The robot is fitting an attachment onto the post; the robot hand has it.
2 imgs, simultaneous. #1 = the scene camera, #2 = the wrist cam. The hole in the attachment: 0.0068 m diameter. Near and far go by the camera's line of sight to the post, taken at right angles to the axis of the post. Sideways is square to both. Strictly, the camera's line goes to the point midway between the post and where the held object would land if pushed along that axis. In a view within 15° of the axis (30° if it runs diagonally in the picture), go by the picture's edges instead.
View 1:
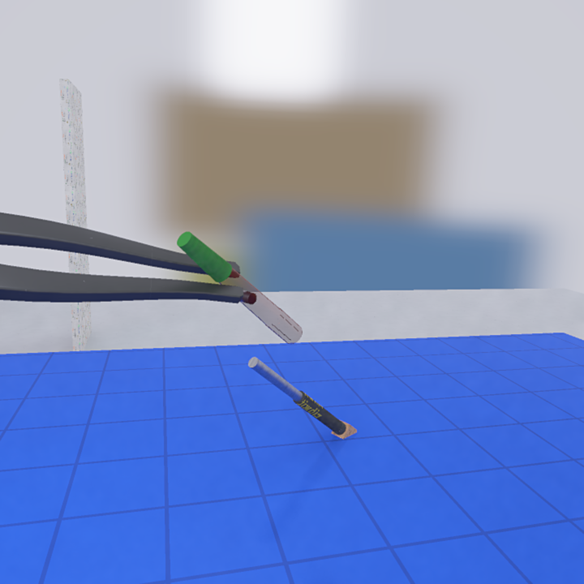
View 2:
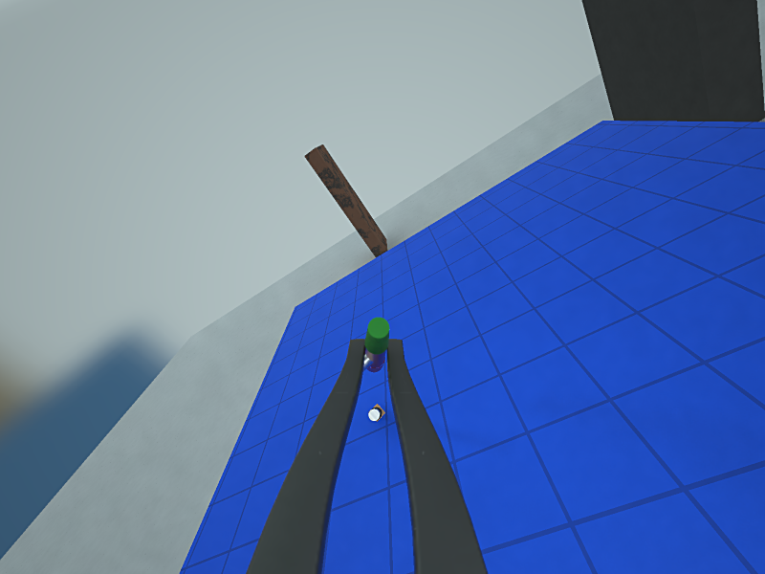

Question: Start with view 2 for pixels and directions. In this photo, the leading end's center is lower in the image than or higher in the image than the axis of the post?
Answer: higher

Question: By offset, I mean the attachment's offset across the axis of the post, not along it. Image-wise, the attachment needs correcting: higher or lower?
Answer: Lower

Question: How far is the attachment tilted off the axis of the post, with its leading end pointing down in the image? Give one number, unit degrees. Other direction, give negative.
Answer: 0

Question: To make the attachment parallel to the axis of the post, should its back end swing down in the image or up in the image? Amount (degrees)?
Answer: 0°

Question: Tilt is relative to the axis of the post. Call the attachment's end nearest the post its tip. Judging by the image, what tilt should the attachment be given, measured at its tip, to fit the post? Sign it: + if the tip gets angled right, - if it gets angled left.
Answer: 2°
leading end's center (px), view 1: x=293, y=334
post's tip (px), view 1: x=252, y=362
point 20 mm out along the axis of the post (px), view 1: x=231, y=346
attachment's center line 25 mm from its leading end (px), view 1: x=268, y=312
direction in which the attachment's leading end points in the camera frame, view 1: [0.51, 0.50, 0.70]
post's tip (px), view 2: x=374, y=414
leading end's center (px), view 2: x=374, y=362
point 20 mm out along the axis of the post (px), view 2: x=373, y=415
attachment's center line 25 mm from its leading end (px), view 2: x=374, y=356
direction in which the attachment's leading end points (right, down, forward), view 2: [-0.04, 0.36, 0.93]
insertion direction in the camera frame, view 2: [0.00, 0.35, 0.94]
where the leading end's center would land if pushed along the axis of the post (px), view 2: x=374, y=363
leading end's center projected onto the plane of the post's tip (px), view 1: x=297, y=338

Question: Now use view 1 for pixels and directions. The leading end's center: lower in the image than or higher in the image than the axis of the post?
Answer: higher

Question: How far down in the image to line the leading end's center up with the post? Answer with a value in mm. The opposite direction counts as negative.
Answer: 26
